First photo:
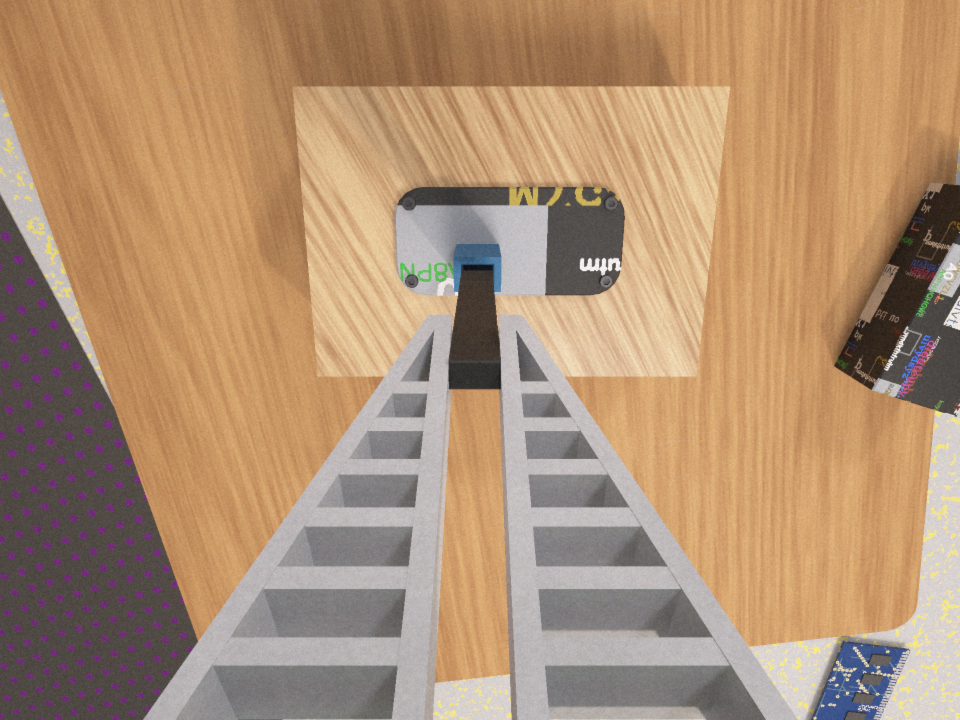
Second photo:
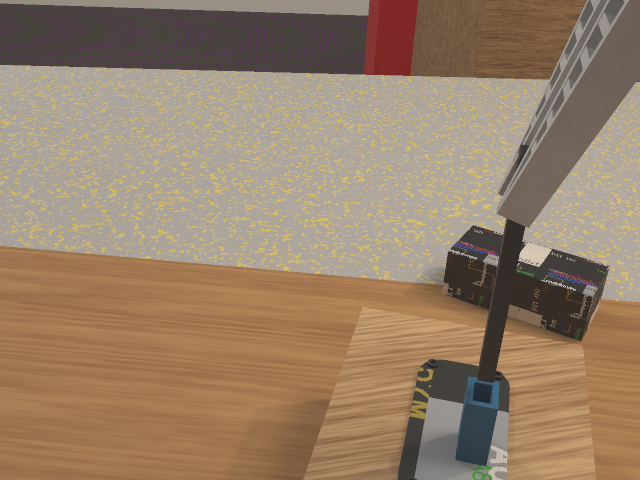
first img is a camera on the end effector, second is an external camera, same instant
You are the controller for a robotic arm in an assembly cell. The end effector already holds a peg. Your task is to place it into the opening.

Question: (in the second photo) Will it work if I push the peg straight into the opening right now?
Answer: Yes. It's lined up and straight, so push it straight in.
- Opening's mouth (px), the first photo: x=477, y=274
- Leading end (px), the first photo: x=476, y=279
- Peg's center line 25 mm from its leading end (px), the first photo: x=476, y=298
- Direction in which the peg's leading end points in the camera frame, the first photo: [0.00, -0.32, 0.95]
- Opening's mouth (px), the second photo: x=482, y=392
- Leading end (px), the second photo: x=485, y=374
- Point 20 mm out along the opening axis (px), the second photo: x=491, y=347
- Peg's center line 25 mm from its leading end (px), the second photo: x=497, y=316
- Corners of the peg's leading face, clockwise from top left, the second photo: x=478, y=364, x=494, y=367, x=493, y=384, x=477, y=380
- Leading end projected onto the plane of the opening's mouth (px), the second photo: x=482, y=392
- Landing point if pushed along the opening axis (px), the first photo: x=477, y=274
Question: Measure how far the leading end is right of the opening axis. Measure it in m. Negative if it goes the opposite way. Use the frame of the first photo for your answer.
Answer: -0.0001
